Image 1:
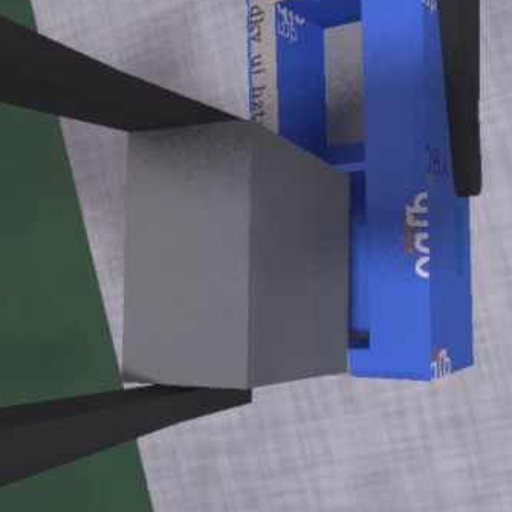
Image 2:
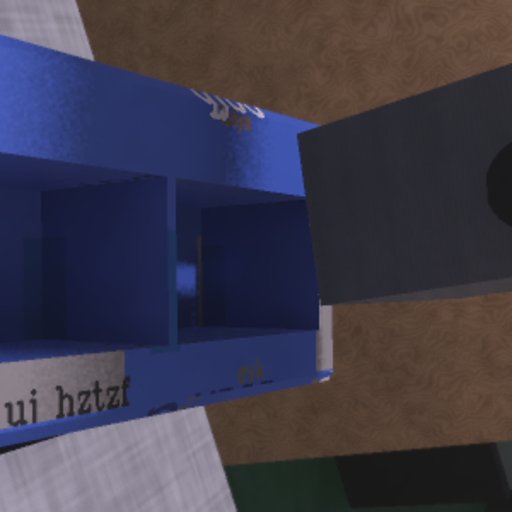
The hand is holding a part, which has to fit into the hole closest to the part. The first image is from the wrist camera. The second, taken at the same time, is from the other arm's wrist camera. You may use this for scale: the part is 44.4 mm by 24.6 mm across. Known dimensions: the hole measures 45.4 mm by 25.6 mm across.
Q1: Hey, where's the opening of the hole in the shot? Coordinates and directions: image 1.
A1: (323, 261)

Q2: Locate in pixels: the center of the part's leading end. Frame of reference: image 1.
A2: (298, 274)

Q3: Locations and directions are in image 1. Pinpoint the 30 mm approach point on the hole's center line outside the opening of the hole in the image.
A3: (259, 261)

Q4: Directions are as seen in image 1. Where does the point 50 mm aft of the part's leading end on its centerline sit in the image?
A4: (185, 254)

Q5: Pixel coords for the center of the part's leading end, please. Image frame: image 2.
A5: (386, 225)

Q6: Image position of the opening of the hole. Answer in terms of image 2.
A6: (255, 262)

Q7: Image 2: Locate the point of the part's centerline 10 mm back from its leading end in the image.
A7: (447, 212)

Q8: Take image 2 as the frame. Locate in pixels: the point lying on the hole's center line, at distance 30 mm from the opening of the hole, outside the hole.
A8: (428, 257)

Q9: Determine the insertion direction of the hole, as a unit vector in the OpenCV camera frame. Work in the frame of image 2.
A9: [-0.75, 0.02, 0.66]

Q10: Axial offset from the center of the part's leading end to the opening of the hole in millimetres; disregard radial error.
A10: 22.3 mm

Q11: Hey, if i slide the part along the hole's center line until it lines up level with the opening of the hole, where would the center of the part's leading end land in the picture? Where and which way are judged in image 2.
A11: (264, 232)

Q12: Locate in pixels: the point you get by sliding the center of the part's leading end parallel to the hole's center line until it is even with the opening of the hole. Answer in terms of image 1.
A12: (342, 272)

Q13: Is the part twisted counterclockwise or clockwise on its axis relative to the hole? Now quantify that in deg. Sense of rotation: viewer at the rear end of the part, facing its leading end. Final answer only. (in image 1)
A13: 0°

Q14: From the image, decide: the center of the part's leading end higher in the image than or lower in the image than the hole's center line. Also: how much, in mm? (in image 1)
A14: lower, 3.0 mm

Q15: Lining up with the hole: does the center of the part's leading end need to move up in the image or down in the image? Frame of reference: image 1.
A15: up

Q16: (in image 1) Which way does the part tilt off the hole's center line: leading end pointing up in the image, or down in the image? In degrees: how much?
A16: down, 5°

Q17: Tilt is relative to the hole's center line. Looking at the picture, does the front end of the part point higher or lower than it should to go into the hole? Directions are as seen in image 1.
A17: lower

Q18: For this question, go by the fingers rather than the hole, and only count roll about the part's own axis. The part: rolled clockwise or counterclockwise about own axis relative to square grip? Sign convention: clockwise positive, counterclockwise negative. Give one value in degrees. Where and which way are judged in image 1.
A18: 0

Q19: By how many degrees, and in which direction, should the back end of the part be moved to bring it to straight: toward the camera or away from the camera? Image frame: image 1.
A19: 8°, away from the camera

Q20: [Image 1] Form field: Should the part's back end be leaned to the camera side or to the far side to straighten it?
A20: The back end should be leaned 8° to the far side.

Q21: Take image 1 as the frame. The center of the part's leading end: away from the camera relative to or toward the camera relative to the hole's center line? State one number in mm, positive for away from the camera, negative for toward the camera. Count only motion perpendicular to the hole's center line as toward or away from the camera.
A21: -5.5

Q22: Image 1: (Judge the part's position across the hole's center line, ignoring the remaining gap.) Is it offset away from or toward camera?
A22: Toward
